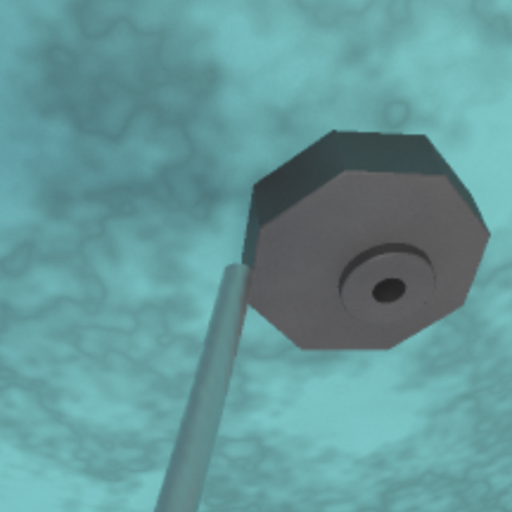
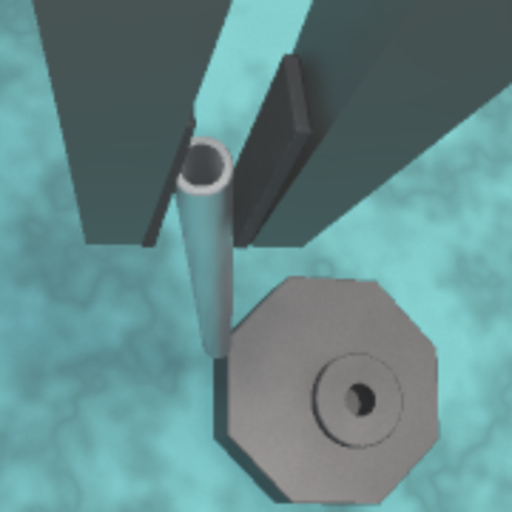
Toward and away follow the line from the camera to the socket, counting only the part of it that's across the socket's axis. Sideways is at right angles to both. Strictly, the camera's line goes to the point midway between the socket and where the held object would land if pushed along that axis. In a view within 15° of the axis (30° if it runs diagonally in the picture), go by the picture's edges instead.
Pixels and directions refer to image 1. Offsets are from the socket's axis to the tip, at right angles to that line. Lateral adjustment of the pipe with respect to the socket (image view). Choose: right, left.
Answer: Right
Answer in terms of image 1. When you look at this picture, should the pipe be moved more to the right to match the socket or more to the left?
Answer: right
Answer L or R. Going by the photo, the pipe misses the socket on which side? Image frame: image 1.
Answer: L
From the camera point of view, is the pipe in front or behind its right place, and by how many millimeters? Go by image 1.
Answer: In front, 21.2 mm
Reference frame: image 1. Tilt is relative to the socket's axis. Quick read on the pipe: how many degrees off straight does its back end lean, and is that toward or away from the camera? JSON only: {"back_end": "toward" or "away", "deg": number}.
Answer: {"back_end": "toward", "deg": 4}
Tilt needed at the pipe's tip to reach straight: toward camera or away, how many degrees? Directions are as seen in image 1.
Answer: Toward, 4°
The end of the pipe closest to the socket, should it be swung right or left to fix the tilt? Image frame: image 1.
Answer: It should be swung left.
